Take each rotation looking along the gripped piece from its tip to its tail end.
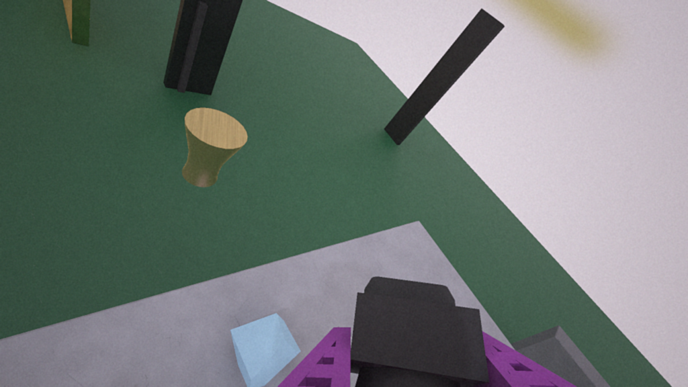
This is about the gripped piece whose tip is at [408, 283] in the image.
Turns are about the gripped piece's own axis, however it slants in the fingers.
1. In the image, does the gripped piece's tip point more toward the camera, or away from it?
away
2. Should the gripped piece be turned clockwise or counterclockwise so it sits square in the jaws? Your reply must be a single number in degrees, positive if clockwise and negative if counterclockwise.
0
